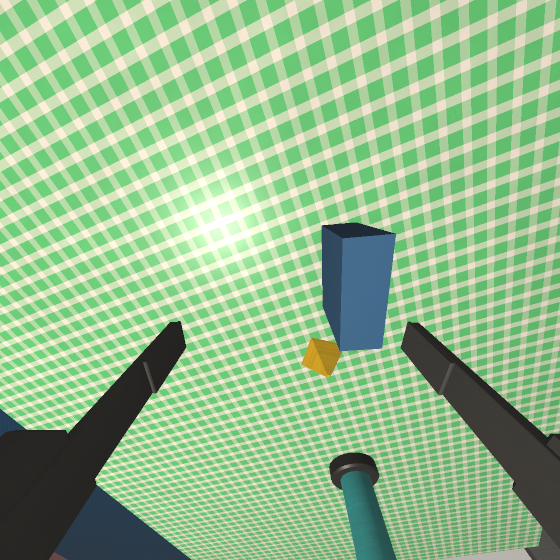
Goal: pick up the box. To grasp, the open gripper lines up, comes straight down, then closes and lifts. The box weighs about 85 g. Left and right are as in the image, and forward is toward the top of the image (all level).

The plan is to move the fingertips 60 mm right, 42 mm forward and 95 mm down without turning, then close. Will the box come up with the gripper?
Yes

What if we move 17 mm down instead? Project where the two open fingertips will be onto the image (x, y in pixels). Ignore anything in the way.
(197, 316) and (387, 316)

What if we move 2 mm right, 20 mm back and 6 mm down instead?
(198, 357) and (392, 357)

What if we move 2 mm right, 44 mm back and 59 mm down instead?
(227, 334) and (355, 334)
